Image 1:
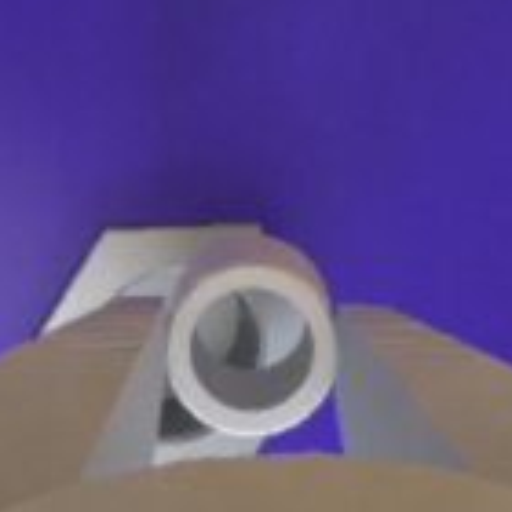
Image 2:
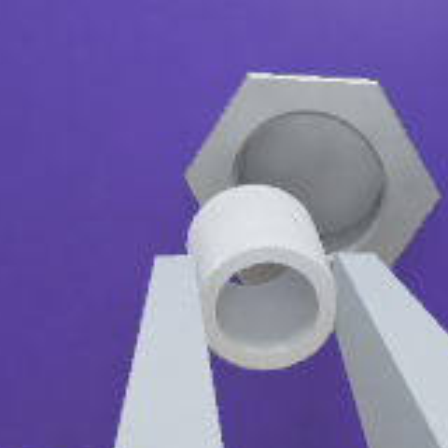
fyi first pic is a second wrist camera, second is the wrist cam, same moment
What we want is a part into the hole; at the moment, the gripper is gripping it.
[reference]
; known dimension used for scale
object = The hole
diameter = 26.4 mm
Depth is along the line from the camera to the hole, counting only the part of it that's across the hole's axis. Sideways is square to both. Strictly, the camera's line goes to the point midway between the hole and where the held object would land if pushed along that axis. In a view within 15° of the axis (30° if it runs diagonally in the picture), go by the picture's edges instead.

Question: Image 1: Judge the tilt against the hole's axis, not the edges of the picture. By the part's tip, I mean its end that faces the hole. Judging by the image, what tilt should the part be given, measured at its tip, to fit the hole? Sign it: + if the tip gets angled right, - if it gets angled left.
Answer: -8°
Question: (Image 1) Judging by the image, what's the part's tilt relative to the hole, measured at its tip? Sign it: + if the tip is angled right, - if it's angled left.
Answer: 8°
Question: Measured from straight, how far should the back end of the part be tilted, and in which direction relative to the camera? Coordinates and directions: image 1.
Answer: 15°, away from the camera
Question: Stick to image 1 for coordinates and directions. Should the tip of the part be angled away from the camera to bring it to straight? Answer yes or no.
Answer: no
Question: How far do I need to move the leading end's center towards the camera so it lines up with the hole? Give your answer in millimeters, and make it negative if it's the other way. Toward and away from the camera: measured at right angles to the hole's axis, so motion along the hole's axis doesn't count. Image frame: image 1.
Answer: -3
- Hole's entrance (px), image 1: [176, 356]
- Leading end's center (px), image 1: [250, 313]
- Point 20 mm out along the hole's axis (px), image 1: [207, 416]
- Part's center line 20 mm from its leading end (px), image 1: [251, 349]
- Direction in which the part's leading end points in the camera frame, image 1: [-0.01, -0.02, 1.00]
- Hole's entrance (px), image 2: [307, 187]
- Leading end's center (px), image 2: [251, 244]
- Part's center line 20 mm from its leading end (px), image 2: [266, 308]
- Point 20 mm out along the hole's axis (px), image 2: [297, 222]
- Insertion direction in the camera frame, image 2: [0.24, -0.09, 0.97]
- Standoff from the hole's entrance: 7 mm
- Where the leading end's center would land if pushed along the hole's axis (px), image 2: [257, 231]
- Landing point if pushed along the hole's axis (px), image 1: [237, 295]
